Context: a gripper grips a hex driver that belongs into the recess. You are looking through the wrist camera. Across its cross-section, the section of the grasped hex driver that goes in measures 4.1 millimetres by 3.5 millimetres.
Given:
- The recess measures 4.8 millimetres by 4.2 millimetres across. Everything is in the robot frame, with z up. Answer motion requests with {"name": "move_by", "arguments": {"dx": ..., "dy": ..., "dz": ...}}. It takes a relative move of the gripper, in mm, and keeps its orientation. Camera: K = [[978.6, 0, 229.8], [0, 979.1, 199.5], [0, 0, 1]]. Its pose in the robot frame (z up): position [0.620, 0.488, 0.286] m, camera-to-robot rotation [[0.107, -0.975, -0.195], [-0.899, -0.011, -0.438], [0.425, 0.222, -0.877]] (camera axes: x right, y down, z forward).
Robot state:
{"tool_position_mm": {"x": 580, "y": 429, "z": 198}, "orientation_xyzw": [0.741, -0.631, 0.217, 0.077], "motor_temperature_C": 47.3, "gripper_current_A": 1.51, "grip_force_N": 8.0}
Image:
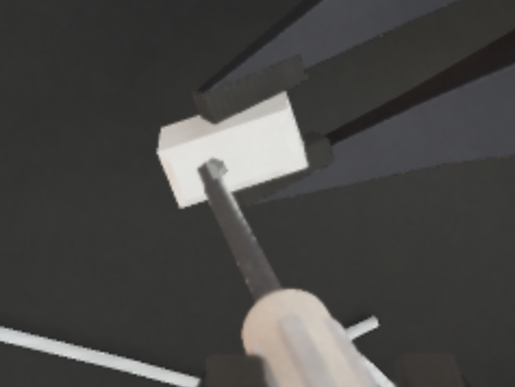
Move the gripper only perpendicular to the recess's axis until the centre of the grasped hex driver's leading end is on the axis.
{"name": "move_by", "arguments": {"dx": -4, "dy": -2, "dz": 0}}
